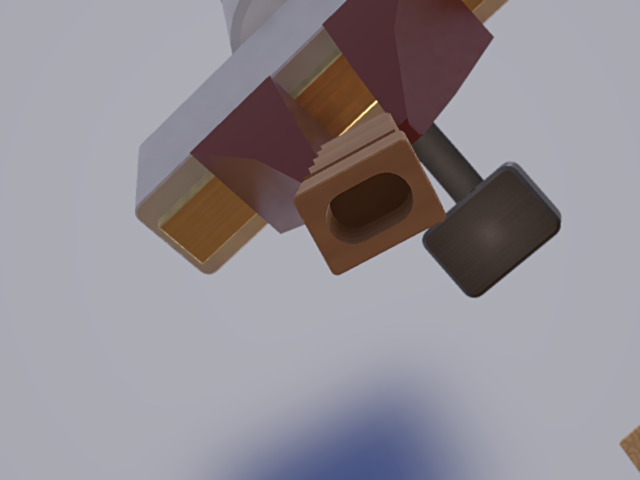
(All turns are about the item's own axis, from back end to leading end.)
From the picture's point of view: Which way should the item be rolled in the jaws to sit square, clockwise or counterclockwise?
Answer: counterclockwise

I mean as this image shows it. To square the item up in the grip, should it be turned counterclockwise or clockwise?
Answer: counterclockwise

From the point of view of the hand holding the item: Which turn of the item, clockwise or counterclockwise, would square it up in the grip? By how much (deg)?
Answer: 15° clockwise
